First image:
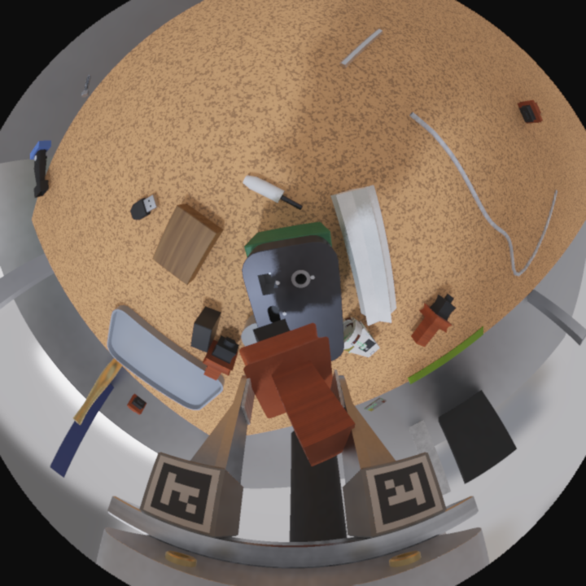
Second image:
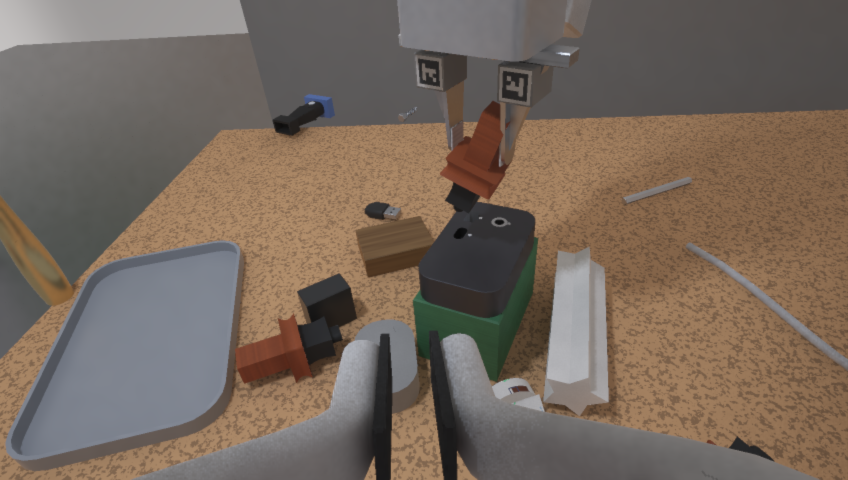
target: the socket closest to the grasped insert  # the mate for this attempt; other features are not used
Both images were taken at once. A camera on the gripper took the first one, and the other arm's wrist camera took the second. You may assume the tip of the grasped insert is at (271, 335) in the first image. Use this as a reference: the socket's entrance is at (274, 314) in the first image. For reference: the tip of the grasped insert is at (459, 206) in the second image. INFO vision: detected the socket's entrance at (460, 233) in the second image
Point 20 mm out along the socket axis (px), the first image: (270, 336)
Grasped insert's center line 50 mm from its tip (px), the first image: (313, 417)
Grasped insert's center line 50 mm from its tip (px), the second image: (491, 133)
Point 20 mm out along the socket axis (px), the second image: (459, 205)
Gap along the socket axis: 19.1 mm
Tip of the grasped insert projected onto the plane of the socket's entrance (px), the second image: (460, 233)
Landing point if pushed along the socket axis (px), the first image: (274, 314)
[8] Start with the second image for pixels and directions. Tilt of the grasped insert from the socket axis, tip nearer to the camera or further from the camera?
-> Further
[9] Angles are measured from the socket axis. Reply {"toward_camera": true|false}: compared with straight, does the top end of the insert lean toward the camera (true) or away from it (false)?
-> {"toward_camera": true}
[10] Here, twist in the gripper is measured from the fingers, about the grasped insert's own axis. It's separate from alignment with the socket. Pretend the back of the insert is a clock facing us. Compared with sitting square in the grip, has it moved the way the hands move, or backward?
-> It has moved backward, 11.0°.
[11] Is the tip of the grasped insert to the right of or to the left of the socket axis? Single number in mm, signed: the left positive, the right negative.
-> 0.0
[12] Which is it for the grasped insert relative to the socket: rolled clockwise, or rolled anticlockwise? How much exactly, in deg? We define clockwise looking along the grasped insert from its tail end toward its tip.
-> Anticlockwise, 0.3 degrees
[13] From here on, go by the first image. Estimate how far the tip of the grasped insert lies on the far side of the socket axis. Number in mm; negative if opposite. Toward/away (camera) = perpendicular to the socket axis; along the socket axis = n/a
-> 0.0
